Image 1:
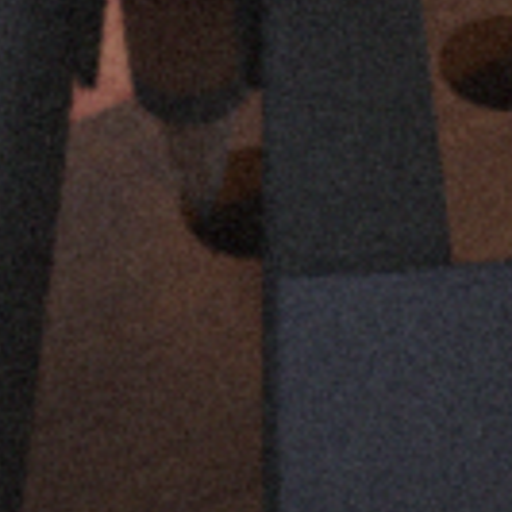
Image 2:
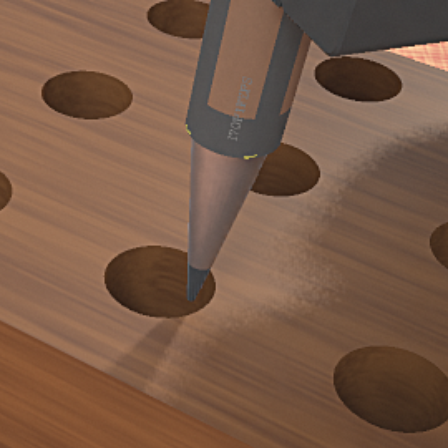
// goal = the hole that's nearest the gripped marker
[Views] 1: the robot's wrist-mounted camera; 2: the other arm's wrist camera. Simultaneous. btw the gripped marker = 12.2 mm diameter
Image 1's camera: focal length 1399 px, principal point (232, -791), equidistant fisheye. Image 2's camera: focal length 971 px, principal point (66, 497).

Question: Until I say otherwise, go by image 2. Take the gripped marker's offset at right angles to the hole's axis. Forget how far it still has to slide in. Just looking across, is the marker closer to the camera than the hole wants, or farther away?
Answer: closer
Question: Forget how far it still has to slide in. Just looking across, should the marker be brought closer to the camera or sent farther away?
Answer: farther away
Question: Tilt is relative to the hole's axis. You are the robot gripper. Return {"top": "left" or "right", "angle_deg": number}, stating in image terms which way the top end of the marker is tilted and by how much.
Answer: {"top": "right", "angle_deg": 2.6}
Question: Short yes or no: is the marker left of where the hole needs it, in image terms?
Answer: No
